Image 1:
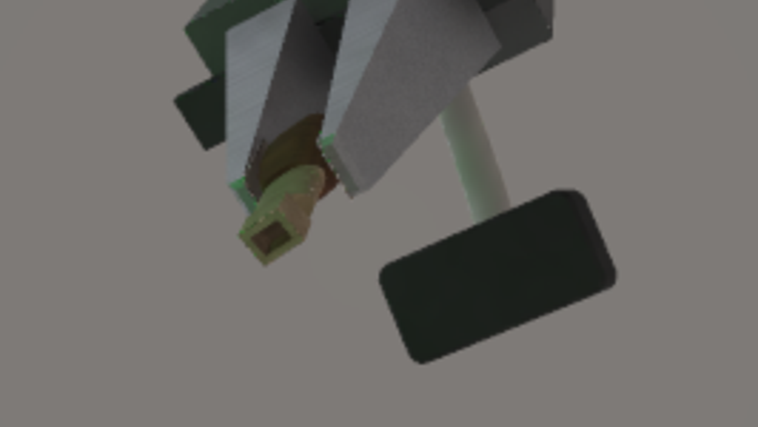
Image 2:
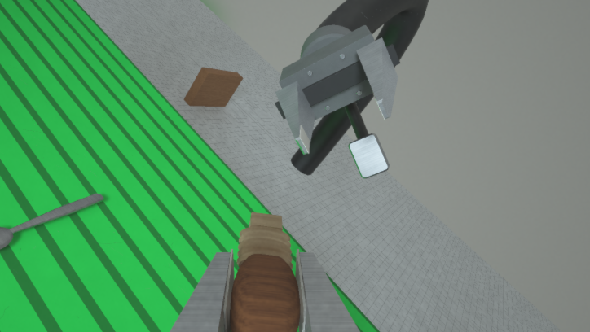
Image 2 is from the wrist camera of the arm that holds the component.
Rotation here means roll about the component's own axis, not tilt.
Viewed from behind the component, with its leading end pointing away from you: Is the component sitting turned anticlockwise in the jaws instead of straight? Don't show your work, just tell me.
No
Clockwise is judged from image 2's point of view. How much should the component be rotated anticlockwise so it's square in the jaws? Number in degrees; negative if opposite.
8.3
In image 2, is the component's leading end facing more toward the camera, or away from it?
Away
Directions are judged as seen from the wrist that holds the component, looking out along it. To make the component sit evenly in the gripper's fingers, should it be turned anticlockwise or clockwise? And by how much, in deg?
8.3° anticlockwise
